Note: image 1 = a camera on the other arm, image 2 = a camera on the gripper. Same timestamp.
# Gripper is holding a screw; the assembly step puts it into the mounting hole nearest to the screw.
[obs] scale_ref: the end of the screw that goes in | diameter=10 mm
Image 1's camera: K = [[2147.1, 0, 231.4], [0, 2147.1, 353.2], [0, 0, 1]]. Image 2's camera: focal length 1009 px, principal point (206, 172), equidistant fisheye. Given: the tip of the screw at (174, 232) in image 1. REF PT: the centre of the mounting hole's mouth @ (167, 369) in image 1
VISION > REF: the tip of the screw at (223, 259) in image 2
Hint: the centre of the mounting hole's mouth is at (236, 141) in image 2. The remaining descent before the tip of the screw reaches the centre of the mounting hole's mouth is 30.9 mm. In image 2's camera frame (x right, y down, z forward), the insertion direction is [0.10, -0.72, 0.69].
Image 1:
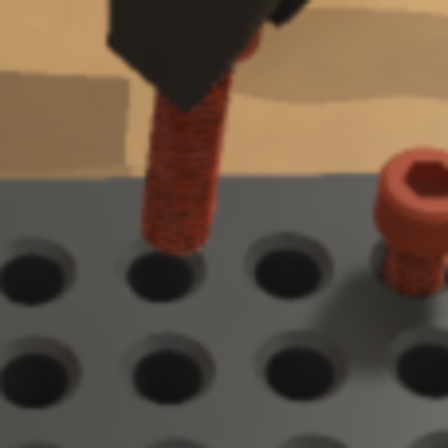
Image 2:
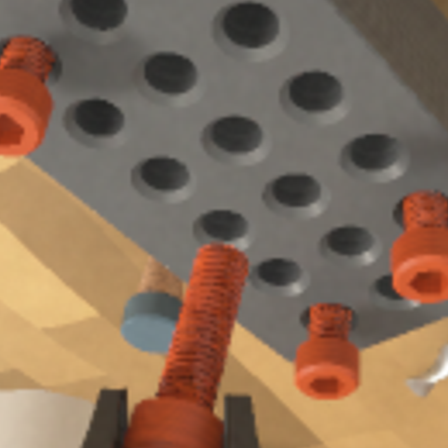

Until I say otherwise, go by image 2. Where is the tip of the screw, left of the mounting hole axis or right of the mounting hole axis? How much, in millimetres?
0 mm
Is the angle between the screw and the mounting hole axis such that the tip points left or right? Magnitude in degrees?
6 deg right
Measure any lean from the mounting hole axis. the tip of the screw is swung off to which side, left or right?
right
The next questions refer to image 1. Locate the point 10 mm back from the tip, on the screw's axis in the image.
(181, 177)
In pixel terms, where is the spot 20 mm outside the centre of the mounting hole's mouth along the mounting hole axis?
(172, 282)
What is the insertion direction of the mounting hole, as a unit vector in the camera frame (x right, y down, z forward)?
[-0.05, 0.63, 0.77]
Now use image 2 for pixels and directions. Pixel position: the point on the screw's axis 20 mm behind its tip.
(199, 349)
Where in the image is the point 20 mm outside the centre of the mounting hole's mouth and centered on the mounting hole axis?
(227, 215)
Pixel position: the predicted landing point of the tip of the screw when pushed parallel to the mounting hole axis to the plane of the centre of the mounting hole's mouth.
(237, 141)
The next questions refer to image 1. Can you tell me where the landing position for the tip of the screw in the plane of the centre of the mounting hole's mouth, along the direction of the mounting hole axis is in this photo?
(167, 371)
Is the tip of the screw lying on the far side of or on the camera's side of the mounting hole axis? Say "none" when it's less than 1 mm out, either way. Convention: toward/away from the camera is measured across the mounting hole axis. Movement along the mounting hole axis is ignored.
none
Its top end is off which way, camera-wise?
Away from the camera.
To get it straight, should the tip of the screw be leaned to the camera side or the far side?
Lean it 6° to the far side.
